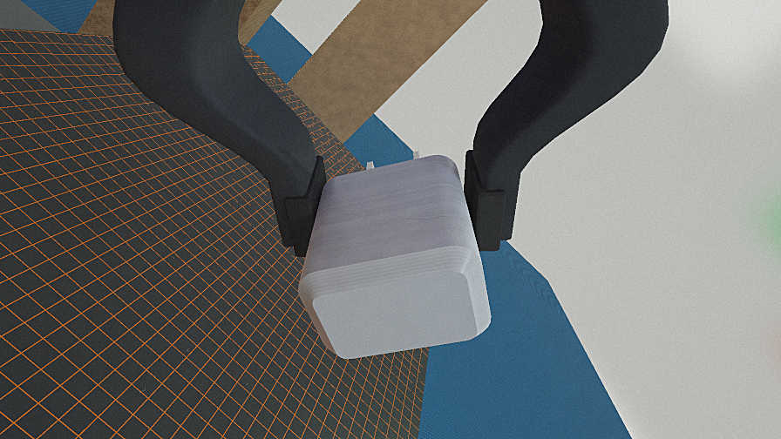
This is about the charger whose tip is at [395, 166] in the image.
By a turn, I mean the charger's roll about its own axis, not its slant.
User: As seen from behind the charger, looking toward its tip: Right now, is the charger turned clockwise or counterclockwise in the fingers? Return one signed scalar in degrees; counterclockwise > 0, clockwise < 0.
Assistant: +11.5
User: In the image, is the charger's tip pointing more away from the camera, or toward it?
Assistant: away
